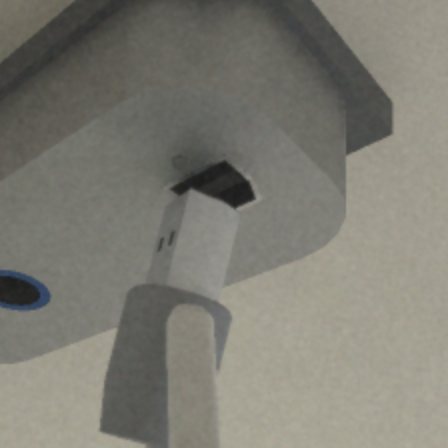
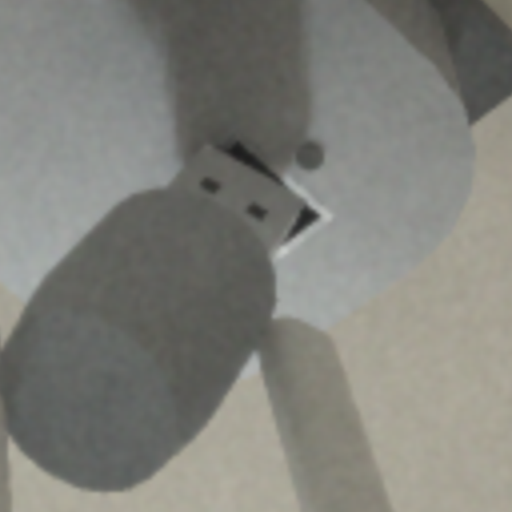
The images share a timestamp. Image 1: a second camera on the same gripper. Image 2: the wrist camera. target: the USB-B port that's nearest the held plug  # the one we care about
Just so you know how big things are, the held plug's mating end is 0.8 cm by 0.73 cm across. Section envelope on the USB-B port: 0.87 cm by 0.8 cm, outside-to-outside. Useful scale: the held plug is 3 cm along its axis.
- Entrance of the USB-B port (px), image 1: (216, 191)
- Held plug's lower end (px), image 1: (204, 206)
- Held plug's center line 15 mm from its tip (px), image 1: (174, 325)
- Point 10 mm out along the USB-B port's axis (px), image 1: (211, 261)
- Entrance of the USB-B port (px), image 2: (239, 210)
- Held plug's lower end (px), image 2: (235, 210)
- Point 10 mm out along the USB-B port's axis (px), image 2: (239, 288)
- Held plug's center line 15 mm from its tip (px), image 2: (167, 296)
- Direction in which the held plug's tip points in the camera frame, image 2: [0.47, -0.31, 0.83]
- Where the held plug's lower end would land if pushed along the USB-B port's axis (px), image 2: (236, 194)
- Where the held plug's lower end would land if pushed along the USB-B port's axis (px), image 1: (205, 191)
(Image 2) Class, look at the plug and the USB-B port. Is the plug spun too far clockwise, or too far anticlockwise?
anticlockwise
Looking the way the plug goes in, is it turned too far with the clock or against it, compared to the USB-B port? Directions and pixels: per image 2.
Against it
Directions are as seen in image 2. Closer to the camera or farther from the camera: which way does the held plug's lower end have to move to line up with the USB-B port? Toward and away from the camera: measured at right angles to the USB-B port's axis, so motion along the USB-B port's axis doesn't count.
Farther
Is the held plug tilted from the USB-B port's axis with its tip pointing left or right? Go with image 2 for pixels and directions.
Right
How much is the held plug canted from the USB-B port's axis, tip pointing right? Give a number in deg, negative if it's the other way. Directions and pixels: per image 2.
16
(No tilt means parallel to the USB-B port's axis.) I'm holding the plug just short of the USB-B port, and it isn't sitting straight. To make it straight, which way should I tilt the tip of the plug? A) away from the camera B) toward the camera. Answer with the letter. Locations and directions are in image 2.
B
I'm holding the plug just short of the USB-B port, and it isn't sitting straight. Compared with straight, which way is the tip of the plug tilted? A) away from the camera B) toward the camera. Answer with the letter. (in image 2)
A
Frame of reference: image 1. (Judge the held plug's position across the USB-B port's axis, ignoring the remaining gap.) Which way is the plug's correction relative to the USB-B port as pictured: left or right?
Right
